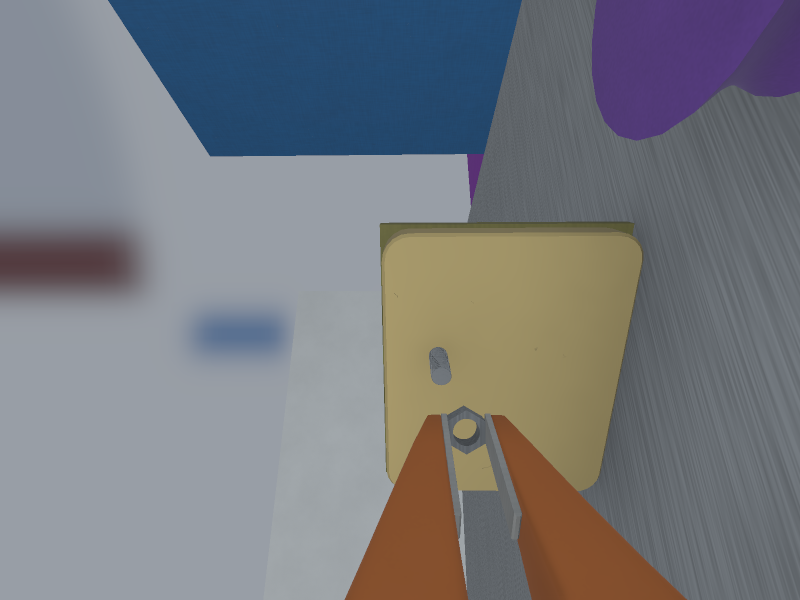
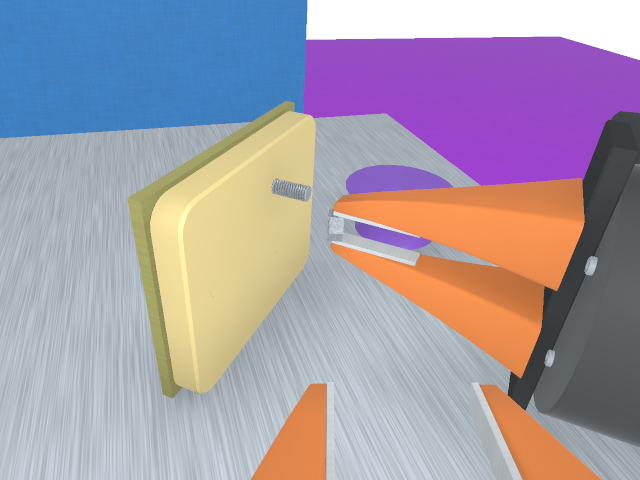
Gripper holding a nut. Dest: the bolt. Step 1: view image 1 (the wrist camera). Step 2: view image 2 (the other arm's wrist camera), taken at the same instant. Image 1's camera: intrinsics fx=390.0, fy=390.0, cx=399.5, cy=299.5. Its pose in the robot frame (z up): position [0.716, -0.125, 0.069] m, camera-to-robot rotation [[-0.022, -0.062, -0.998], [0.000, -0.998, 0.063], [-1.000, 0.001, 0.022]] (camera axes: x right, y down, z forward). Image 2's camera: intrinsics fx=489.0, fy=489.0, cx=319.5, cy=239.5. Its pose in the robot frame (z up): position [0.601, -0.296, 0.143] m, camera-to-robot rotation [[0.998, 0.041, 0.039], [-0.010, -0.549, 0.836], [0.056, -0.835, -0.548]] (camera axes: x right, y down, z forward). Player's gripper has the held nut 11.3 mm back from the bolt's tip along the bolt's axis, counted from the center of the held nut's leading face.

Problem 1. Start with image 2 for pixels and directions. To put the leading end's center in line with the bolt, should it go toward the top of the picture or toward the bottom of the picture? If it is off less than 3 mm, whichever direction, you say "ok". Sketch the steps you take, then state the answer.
Leading end at (328, 224), bolt at (308, 194)
Gap along the axis ≈ 11.3 mm
Pushed straight on, it lands at (298, 216)
Its miss has a component of 24.5 px toward the bottom of the picture
Scale that way ≈ 2.82 px/mm
Offset = 24.5 / 2.82 = 8.7 mm
Answer: up
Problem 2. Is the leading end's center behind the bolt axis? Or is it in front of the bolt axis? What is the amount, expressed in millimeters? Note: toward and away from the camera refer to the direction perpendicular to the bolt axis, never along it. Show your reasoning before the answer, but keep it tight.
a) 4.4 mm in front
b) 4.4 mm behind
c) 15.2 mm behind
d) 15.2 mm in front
Image 2: leading end at (328, 224), bolt at (308, 194)
Image 1: leading end at (463, 426), bolt at (441, 376)
Let g be the gap along the axis, d the offset away from image 2's camera, and s the offset downward in image 2
s ≈ 8.7 mm
In image 2 it looks 9.1 mm out along the axis: 0.94 g + 0.33 d - 0.01 s = 9.1
In image 1 it looks 13.5 mm out along the axis: 0.51 g - 0.65 d + 0.56 s = 13.5
Solving: g = 11.3 mm, d = -4.4 mm
Answer: a
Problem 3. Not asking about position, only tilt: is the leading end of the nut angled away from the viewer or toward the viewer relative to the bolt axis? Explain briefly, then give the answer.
Leading end at (328, 224)
10 mm back along its center line: (357, 226)
If it were straight, that would be at (355, 231)
The difference has a component of 2.0 px away from the viewer
At about 0.66 px/mm, that's 2.0 / 0.66 = 3.0 mm
Its rear end leans asin(3.0 / 10) = 17° that way, so its leading end points toward the viewer
Answer: toward
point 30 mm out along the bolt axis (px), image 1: (452, 449)
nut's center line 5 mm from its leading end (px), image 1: (466, 432)
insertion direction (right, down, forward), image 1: [0.02, -0.33, 0.94]
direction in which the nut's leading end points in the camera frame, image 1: [0.02, 0.02, 1.00]
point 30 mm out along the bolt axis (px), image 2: (388, 213)
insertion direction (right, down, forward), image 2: [-0.92, -0.25, 0.29]
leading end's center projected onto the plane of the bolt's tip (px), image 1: (458, 401)
